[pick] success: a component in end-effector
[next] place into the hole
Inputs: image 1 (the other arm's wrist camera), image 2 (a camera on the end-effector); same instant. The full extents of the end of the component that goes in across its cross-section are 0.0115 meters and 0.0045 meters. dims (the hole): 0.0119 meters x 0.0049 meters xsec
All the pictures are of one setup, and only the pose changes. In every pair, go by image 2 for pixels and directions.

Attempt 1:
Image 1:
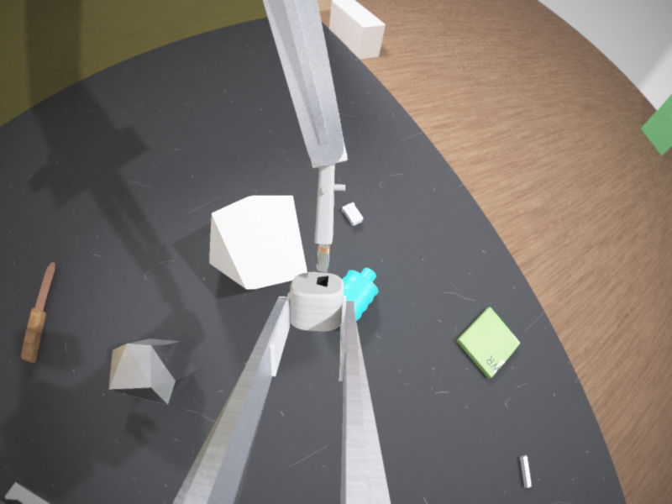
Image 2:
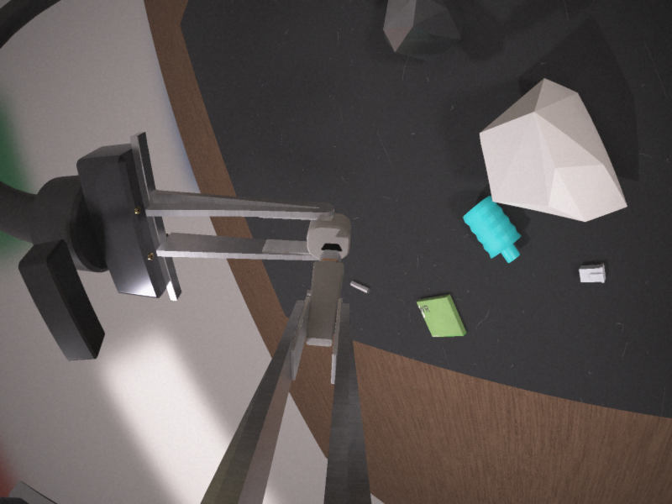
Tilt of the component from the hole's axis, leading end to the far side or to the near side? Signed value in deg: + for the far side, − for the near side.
0
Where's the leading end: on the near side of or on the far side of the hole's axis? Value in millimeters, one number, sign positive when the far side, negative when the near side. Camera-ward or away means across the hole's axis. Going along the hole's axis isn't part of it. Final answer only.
0.0
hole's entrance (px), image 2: [331, 247]

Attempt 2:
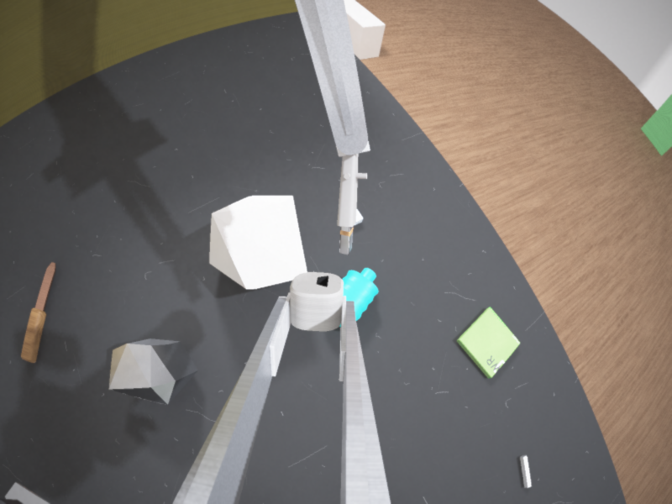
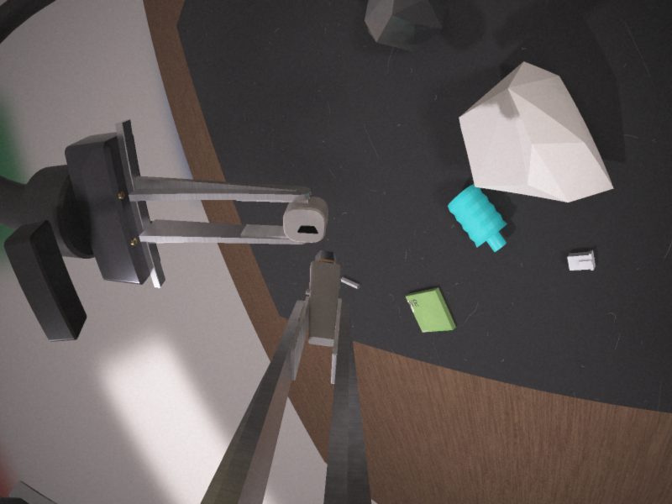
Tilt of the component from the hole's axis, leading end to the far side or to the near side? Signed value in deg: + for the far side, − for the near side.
1
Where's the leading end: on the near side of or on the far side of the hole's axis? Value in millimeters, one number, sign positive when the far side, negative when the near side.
7.0
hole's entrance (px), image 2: [307, 229]

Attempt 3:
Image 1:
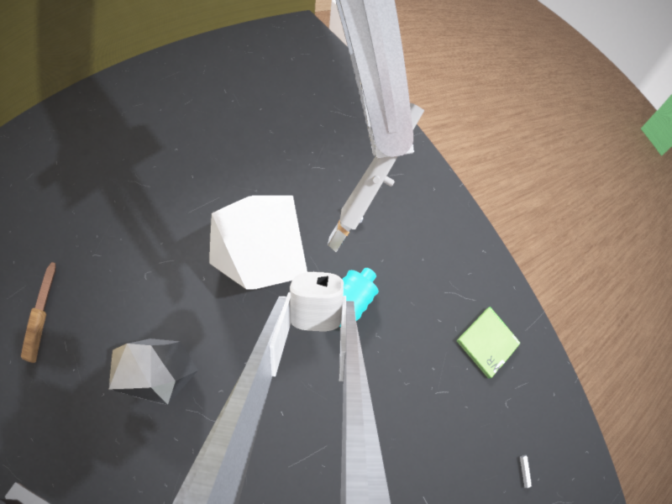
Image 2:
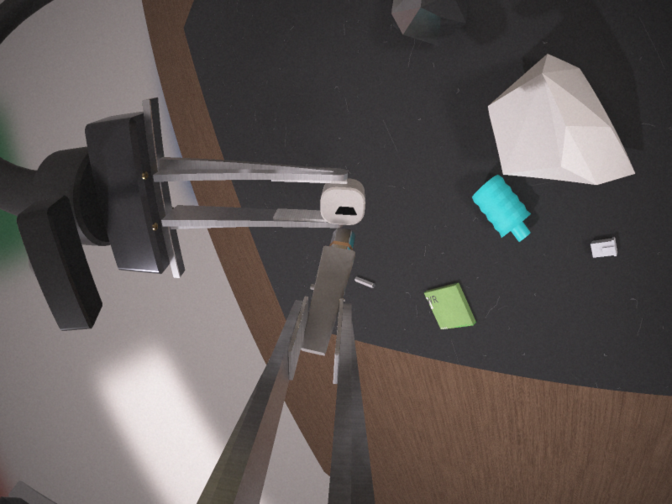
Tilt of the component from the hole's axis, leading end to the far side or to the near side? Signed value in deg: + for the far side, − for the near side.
-26
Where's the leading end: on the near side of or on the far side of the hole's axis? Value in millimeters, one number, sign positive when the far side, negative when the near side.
3.7
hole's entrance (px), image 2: [346, 210]

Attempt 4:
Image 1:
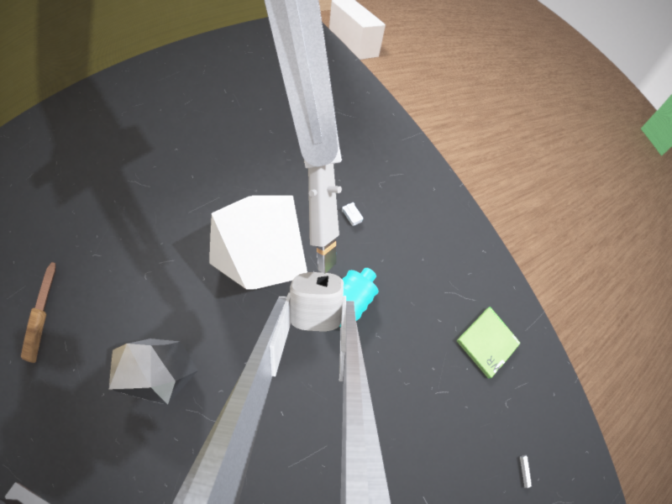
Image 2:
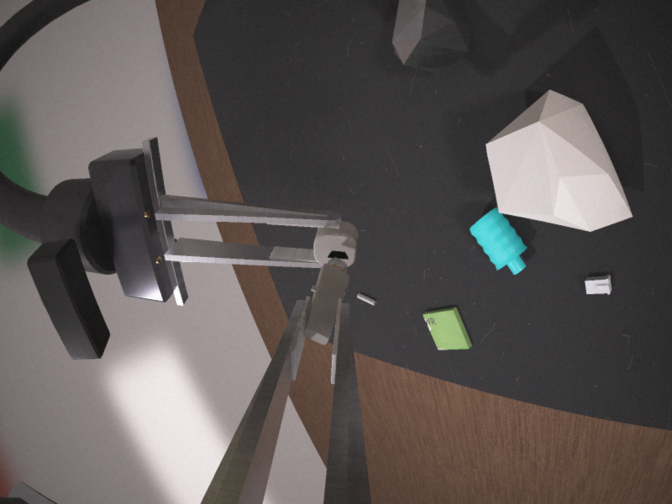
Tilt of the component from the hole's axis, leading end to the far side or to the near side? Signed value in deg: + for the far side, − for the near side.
5
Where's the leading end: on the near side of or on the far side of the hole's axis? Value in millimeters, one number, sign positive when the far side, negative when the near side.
1.3
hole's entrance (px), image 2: [338, 254]

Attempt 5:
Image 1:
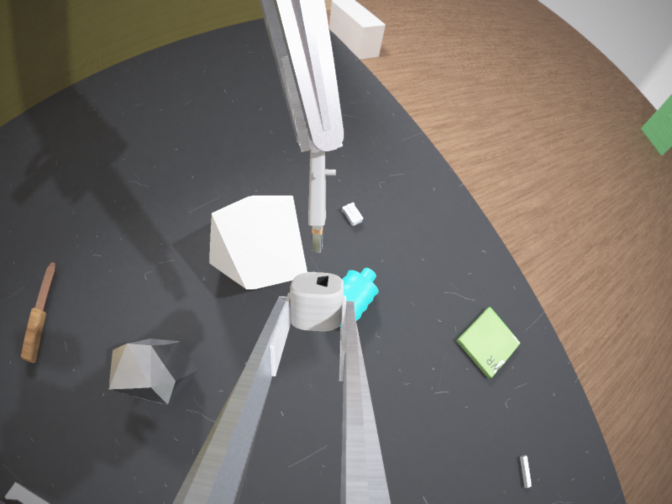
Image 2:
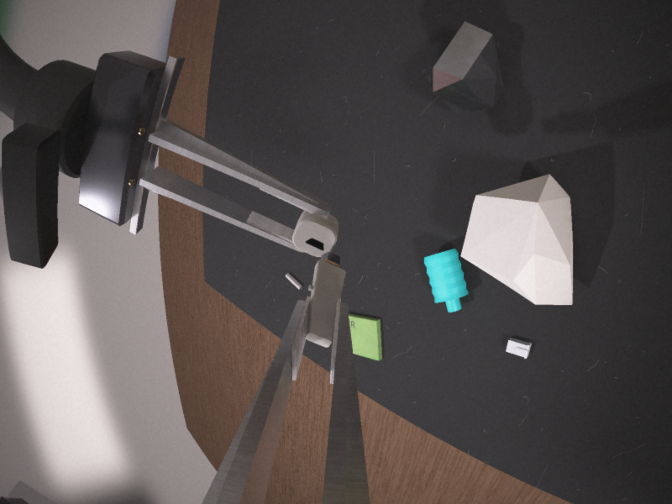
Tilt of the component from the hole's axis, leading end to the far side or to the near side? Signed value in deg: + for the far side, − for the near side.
2
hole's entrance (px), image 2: [315, 243]
